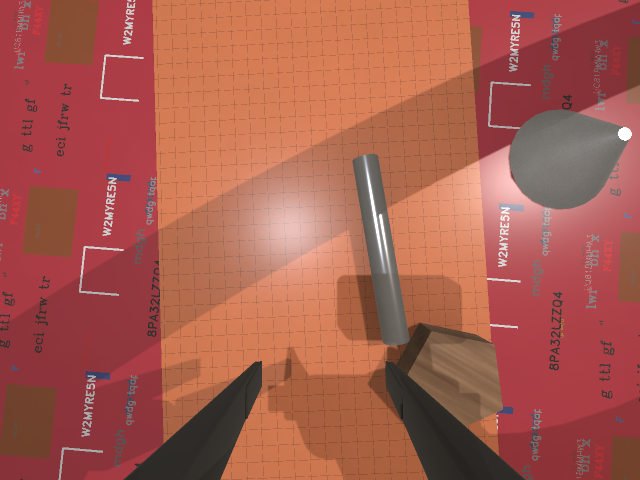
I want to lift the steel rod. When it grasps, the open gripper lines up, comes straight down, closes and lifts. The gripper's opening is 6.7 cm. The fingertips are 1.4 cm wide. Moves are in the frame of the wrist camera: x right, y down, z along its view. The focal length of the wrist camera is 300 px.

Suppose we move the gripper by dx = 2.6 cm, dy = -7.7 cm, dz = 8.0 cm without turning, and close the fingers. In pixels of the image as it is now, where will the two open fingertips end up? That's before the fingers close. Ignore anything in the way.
(313, 234) and (396, 234)

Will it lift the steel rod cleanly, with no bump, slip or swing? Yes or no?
Yes

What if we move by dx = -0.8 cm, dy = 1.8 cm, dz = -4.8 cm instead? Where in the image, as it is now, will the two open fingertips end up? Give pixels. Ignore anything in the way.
(217, 476) and (392, 477)

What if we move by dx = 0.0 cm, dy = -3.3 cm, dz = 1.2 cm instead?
(266, 307) and (381, 307)

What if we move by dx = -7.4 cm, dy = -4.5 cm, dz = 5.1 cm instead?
(171, 278) and (265, 278)

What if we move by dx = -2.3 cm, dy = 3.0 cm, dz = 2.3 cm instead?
(232, 405) and (340, 405)

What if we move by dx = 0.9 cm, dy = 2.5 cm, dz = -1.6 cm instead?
(274, 437) and (411, 438)

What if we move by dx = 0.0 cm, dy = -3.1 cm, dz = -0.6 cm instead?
(259, 319) and (388, 319)

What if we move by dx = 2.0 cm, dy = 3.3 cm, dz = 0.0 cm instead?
(299, 434) and (422, 434)

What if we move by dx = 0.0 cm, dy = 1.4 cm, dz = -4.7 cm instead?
(238, 461) and (411, 462)
